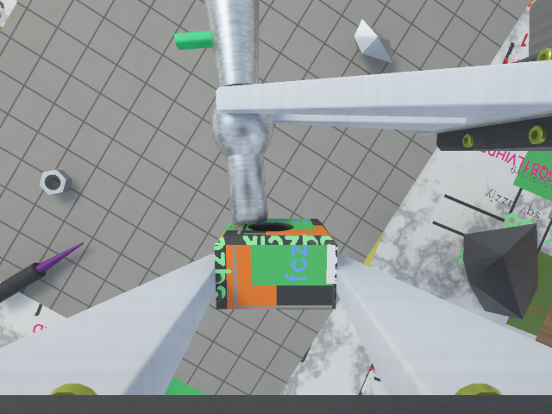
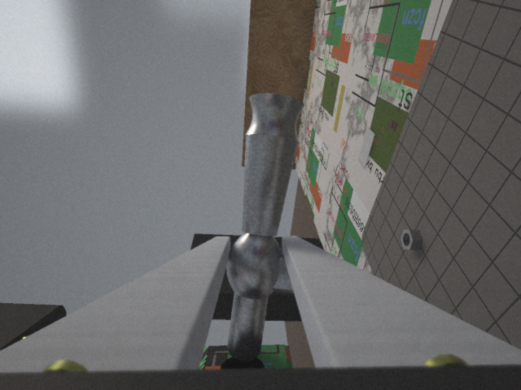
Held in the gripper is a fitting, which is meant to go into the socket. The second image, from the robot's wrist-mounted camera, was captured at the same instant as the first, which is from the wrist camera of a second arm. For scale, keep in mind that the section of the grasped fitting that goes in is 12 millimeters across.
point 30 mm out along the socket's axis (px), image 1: x=270, y=131
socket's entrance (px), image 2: x=242, y=368
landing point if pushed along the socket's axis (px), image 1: x=250, y=226
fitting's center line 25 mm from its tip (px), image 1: x=243, y=145
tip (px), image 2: x=243, y=352
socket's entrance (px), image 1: x=270, y=226
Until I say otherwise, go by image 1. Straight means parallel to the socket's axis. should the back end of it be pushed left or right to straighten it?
right
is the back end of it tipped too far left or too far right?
left
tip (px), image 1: x=250, y=223
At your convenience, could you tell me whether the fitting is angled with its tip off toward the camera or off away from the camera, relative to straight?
Toward
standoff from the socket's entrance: 1.2 mm
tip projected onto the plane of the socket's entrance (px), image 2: x=243, y=356
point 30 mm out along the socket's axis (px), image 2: x=241, y=280
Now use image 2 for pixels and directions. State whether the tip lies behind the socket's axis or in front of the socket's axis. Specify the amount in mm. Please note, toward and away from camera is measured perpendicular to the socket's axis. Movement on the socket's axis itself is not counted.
behind, 6.7 mm
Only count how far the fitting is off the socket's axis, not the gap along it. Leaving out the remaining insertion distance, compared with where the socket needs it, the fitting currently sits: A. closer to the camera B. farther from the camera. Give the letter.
B
